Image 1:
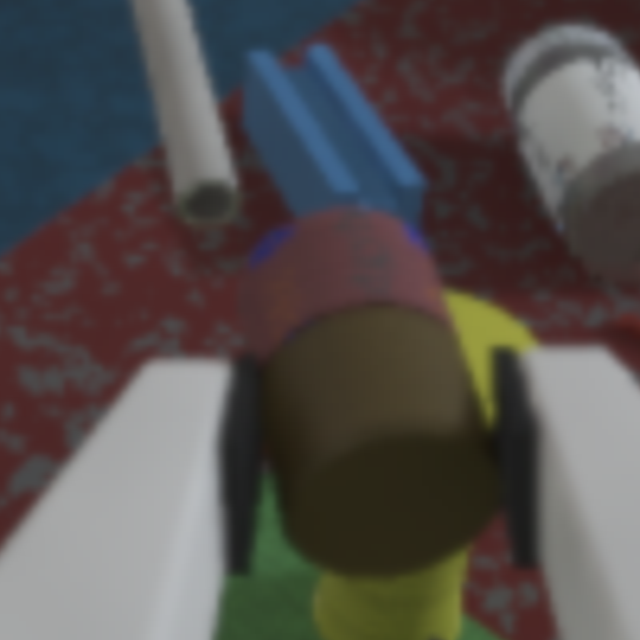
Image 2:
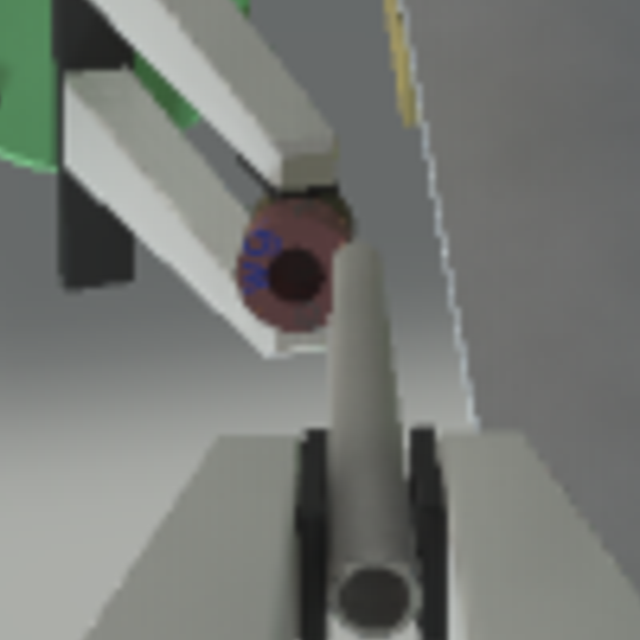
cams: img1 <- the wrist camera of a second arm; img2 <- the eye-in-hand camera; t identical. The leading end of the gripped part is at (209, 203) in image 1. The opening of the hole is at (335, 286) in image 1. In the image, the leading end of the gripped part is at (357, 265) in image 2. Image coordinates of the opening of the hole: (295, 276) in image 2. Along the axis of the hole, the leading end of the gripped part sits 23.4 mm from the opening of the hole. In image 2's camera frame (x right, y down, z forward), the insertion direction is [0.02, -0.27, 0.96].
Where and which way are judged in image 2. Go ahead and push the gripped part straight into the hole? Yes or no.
No. Tilt the gripped part's tail end 2 deg farther from the camera, pivoting on its leading end. Move the gripped part 8 mm left and 9 mm farther from the camera. Then guide it straight in.
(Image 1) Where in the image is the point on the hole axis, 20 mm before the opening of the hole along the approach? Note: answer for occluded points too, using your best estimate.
(297, 146)
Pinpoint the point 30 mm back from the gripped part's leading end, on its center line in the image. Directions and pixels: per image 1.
(170, 46)
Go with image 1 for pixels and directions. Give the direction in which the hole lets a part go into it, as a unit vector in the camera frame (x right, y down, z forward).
[0.17, 0.57, -0.80]
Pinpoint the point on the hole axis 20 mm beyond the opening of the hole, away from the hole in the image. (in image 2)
(289, 321)
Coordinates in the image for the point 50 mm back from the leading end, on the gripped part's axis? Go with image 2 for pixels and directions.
(364, 400)
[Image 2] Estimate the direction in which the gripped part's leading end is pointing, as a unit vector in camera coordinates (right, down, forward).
[0.01, -0.24, 0.97]
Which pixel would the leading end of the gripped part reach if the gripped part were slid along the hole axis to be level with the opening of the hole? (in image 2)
(357, 218)
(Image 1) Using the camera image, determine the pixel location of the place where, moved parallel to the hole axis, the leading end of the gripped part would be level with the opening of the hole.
(240, 370)
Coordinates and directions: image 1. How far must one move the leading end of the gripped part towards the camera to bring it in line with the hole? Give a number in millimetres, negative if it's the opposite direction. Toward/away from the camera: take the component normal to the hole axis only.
7
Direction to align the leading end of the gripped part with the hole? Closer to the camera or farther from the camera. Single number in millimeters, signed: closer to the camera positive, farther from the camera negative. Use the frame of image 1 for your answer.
7
